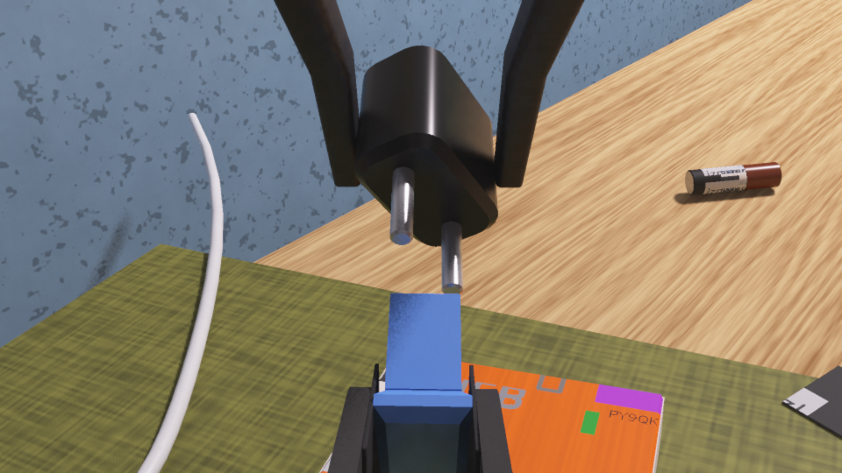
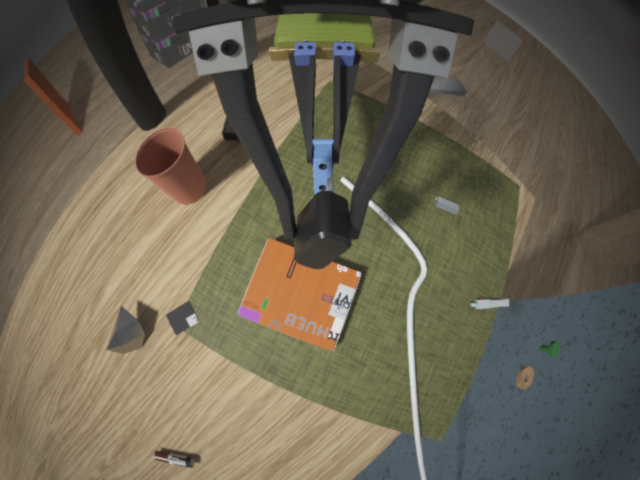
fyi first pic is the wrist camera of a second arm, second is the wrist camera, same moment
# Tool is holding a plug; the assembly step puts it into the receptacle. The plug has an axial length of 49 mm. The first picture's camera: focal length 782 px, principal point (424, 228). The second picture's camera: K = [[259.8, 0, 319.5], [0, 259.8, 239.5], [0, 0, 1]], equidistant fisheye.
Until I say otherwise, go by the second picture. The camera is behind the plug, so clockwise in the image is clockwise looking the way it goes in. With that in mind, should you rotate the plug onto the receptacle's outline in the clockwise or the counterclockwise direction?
Rotate it in the counterclockwise direction.
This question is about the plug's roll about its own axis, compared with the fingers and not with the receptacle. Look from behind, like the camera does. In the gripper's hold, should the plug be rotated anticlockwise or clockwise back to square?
It should be rotated anticlockwise by 31.3 degrees.
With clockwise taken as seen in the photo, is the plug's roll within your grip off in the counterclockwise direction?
No
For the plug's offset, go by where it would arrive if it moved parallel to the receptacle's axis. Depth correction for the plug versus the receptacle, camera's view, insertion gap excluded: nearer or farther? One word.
farther
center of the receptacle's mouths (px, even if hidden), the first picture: (425, 341)
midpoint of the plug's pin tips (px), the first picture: (427, 266)
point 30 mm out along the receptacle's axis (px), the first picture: (428, 219)
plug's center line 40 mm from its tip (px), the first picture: (429, 127)
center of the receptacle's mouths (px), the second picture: (322, 177)
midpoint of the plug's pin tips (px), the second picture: (322, 188)
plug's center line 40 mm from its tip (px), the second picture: (321, 240)
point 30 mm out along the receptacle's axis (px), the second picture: (321, 210)
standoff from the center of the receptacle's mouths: 1.49 cm
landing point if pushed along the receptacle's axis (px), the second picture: (322, 173)
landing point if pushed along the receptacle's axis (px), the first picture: (426, 331)
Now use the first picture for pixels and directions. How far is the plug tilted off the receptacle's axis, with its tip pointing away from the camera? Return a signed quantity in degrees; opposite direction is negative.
0.1
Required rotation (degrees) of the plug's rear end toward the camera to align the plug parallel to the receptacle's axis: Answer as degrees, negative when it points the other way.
-0.1
